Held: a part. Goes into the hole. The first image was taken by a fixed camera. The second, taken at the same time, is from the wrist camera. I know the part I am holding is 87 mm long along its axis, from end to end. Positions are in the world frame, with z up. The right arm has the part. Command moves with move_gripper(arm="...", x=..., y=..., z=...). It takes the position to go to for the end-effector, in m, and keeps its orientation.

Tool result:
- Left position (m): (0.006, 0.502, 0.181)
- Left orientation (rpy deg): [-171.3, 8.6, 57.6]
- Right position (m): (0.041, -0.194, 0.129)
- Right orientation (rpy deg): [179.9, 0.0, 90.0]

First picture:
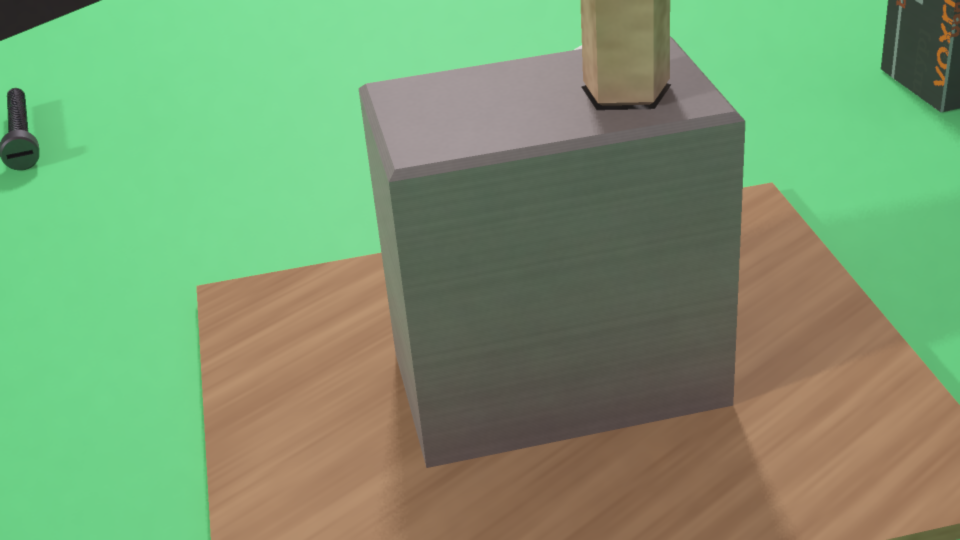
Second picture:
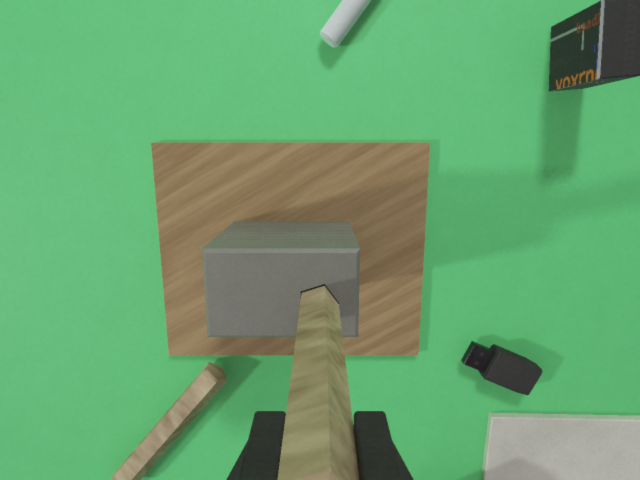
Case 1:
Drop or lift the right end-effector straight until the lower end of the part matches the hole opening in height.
move_gripper(arm="right", x=0.041, y=-0.194, z=0.129)
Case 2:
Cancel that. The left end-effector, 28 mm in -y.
move_gripper(arm="left", x=0.006, y=0.474, z=0.181)
